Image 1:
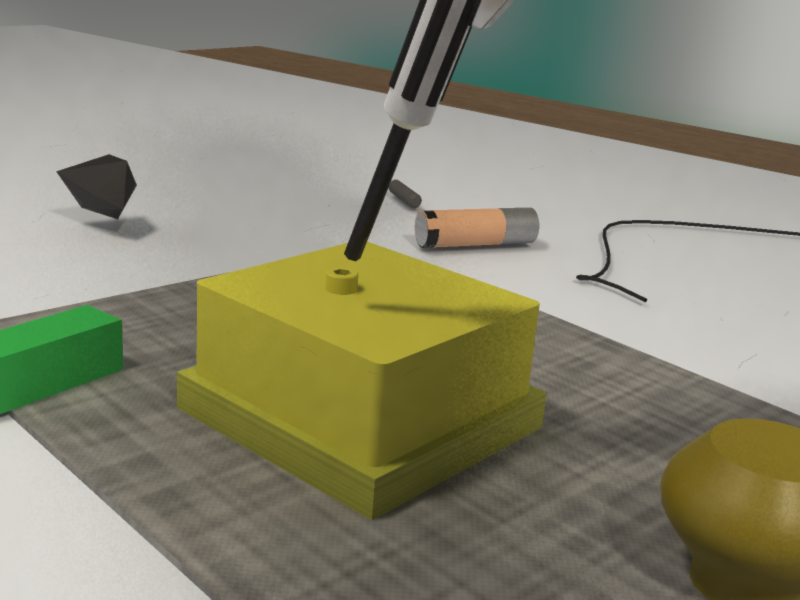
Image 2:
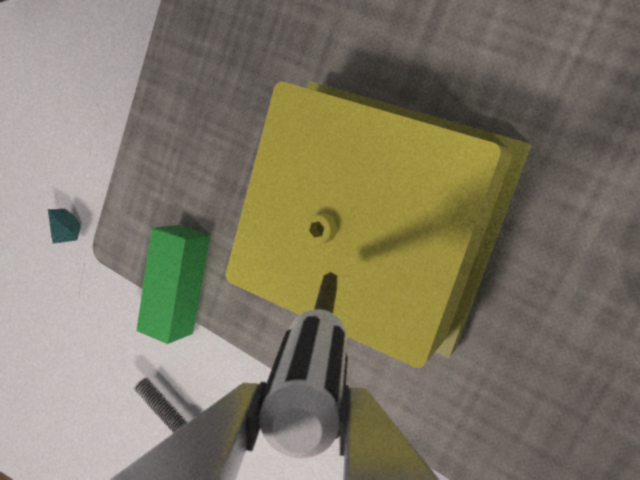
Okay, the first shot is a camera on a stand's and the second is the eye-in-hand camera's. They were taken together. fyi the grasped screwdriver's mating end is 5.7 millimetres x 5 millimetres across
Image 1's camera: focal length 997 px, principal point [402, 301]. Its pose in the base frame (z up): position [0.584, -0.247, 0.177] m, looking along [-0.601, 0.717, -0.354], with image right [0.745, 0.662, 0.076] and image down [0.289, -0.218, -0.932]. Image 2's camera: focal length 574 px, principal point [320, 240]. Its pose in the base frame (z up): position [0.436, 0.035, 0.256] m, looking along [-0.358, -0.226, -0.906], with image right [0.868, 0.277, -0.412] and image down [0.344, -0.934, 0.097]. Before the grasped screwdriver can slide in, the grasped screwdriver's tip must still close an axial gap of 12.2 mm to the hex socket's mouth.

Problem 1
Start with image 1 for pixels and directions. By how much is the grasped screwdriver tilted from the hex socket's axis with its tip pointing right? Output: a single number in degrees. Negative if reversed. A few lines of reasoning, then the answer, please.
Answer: Tip at [351, 256]
50 mm back along its center line: [403, 123]
If it were straight, that would be at [361, 103]
The difference has a component of 42.4 px right
At about 3.29 px/mm, that's 42.4 / 3.29 = 12.9 mm
Its rear end leans asin(12.9 / 50) = 15° that way, so its tip points left
Final answer: -15
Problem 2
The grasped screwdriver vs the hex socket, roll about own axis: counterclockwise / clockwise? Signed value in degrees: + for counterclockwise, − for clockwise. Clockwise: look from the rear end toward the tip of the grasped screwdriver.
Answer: +16
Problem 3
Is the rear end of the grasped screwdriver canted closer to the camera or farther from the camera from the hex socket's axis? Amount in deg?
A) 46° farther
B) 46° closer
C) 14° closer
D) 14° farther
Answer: C
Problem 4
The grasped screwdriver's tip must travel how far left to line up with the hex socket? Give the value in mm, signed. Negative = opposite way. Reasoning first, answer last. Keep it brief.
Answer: Tip at [351, 256], hex socket at [342, 272]
Gap along the axis ≈ 12.2 mm
Pushed straight in, it lands at [349, 291]
Its miss has a component of 8.4 px right
Scale that way ≈ 2.95 px/mm
Offset = 8.4 / 2.95 = 2.8 mm
Final answer: +2.8
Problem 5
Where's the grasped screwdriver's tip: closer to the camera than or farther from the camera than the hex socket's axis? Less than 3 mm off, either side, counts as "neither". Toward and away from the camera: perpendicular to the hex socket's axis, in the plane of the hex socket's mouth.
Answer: closer
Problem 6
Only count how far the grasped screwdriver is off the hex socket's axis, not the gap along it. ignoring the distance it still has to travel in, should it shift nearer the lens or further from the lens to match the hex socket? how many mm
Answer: further from the lens, 19.2 mm
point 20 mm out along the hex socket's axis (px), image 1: [345, 216]
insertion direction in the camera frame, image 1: [-0.08, 0.93, 0.35]
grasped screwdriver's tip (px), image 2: [330, 279]
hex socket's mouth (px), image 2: [316, 229]
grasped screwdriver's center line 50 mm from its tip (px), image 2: [319, 331]
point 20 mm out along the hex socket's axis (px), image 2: [292, 234]
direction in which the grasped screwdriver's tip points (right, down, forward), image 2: [0.08, -0.21, 0.97]
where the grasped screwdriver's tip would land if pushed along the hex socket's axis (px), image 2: [343, 273]
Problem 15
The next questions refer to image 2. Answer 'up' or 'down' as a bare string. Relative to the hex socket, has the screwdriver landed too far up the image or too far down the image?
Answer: down
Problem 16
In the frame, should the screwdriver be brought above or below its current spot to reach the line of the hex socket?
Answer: Above
